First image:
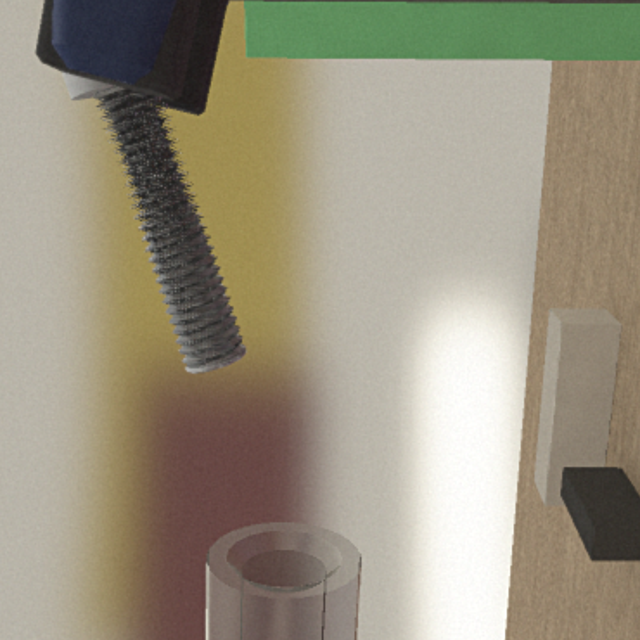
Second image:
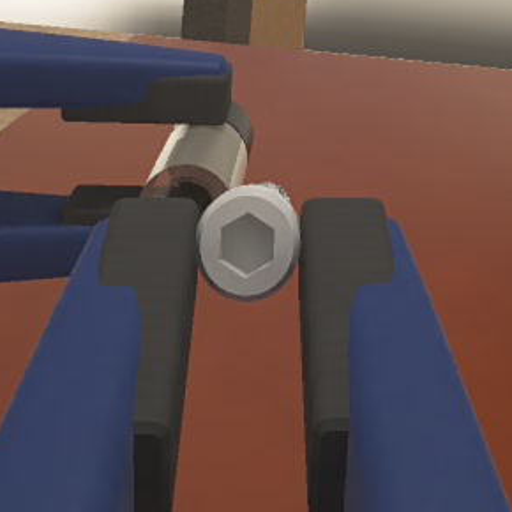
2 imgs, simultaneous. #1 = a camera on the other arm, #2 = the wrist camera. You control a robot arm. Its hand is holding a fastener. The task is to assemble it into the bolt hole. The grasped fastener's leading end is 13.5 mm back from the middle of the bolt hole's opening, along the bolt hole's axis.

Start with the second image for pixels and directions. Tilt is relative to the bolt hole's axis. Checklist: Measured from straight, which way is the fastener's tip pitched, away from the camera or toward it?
The tip is pitched 17.9° away from the camera.
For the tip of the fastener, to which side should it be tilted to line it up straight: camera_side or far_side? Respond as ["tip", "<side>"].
["tip", "camera_side"]
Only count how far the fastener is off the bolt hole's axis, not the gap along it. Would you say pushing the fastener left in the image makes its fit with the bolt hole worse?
No
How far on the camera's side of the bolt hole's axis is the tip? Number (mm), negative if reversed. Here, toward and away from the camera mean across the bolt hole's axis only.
9.4
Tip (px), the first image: [217, 361]
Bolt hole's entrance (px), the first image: [284, 557]
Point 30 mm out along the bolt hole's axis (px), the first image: [297, 194]
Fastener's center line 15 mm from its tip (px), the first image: [164, 202]
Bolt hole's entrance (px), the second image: [185, 211]
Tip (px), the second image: [266, 208]
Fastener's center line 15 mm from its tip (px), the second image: [257, 224]
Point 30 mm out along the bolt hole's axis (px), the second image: [137, 343]
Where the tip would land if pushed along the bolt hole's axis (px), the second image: [273, 164]
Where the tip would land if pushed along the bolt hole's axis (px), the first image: [215, 496]
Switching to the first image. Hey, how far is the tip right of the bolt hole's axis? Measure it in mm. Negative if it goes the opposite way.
-6.3
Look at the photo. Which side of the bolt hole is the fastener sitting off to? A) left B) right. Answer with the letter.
A
